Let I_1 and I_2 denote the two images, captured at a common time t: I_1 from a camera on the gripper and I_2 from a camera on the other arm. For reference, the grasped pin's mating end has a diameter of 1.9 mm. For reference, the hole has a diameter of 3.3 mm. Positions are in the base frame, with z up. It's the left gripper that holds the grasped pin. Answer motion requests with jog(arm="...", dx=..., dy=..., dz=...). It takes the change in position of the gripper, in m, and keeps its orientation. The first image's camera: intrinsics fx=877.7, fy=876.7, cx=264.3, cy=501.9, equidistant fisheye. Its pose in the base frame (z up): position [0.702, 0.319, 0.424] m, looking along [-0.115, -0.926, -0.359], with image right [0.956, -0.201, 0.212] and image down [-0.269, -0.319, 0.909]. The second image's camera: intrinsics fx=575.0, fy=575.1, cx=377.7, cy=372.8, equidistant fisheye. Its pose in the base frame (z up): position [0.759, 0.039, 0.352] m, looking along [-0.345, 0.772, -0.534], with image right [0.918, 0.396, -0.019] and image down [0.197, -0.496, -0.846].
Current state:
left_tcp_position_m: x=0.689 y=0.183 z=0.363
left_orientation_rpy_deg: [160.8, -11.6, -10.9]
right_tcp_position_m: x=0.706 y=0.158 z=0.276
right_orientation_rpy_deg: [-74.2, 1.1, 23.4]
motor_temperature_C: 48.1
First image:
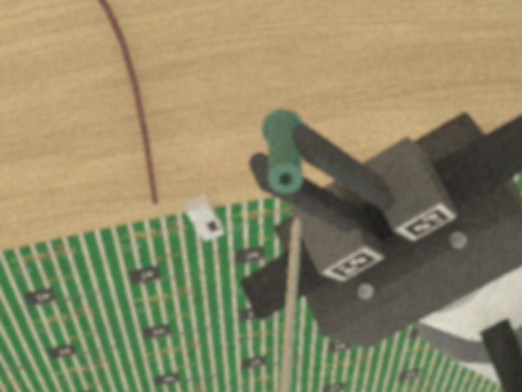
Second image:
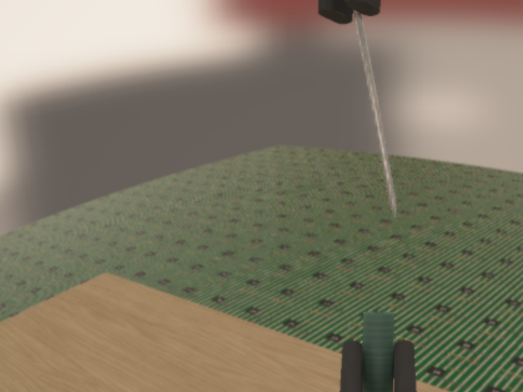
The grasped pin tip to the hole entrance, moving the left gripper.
jog(arm="left", dx=0.000, dy=-0.013, dz=-0.022)
